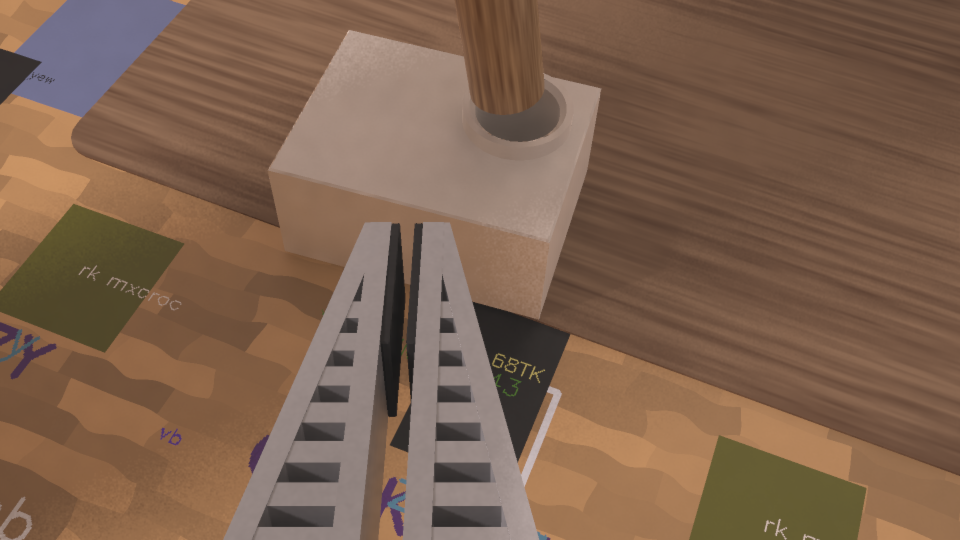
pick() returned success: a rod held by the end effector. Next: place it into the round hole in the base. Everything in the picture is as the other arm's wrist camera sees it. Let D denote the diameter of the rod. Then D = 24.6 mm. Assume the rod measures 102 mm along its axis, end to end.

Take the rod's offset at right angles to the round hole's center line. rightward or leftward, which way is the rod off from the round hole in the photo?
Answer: leftward
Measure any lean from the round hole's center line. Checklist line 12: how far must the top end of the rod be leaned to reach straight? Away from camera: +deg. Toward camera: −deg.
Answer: -2°
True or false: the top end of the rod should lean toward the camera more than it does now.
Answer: True
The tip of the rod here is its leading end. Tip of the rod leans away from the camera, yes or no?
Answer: No
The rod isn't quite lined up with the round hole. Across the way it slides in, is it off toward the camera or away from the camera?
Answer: toward
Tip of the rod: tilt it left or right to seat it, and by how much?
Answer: Left by 8°
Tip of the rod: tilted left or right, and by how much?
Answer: Right by 8°
